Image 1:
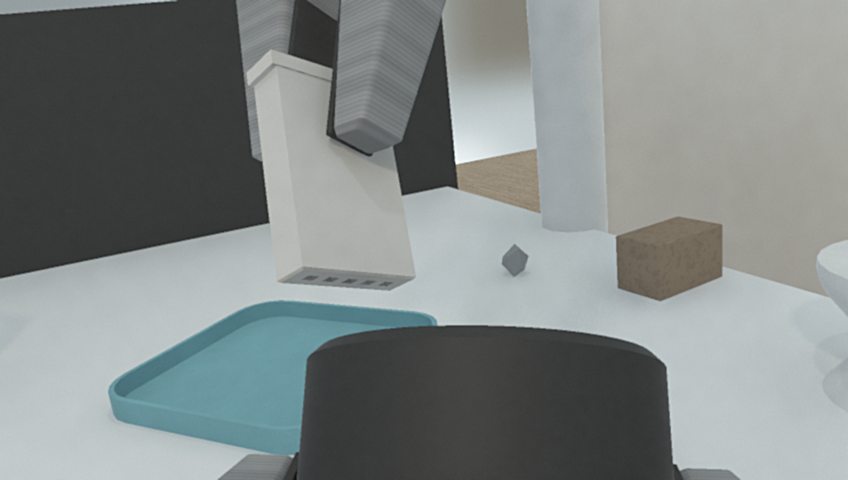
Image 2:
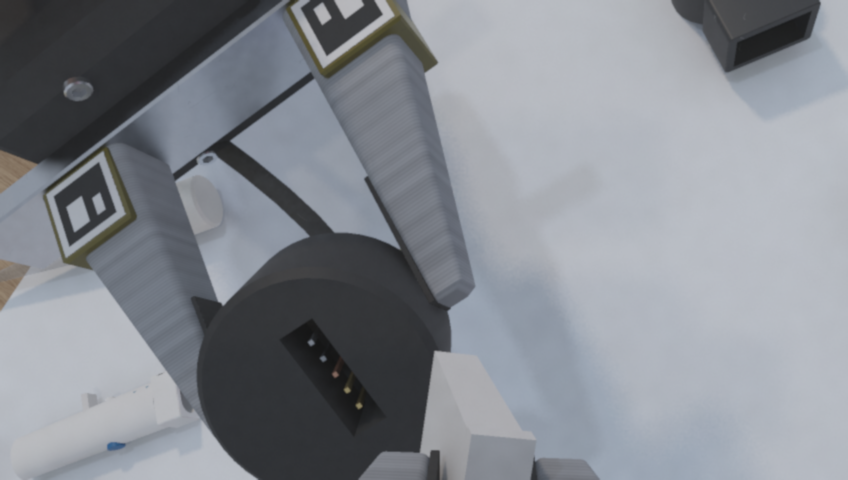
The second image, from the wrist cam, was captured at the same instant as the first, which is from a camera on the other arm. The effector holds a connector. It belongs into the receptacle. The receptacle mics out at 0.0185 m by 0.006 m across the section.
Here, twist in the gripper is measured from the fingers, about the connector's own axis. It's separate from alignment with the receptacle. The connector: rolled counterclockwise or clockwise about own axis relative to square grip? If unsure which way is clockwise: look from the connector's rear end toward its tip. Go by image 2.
clockwise

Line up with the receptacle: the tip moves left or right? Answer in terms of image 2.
left

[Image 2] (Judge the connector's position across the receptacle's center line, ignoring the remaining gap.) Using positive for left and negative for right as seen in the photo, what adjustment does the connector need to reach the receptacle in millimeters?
+16.3 mm

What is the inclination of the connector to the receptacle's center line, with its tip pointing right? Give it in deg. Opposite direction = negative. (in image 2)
-8

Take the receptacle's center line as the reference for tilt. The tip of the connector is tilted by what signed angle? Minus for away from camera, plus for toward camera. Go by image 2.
-9°

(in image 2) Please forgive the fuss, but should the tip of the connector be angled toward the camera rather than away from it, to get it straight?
Yes

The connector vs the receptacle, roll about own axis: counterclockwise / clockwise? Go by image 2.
clockwise

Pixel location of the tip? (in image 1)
[350, 281]

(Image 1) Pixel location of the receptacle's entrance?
[454, 356]

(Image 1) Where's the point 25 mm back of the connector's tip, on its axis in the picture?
[324, 107]

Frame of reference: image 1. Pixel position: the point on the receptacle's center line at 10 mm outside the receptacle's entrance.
[456, 266]

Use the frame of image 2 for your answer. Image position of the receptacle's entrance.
[333, 378]

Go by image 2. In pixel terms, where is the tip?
[445, 419]

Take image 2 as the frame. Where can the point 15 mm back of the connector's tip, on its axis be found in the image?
[463, 469]

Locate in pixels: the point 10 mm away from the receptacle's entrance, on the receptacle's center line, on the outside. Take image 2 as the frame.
[319, 411]

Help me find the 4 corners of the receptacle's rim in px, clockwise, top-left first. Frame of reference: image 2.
[279, 339], [312, 318], [387, 417], [354, 437]

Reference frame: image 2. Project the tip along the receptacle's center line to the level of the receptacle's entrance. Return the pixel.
[448, 383]

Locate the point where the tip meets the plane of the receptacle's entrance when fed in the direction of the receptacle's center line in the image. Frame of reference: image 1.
[344, 366]

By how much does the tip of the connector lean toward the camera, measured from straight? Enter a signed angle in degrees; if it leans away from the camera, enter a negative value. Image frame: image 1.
2°

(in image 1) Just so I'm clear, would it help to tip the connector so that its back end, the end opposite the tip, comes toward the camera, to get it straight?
Yes

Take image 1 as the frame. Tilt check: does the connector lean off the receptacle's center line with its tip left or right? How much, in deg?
right, 12°

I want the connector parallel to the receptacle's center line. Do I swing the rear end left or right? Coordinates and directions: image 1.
right
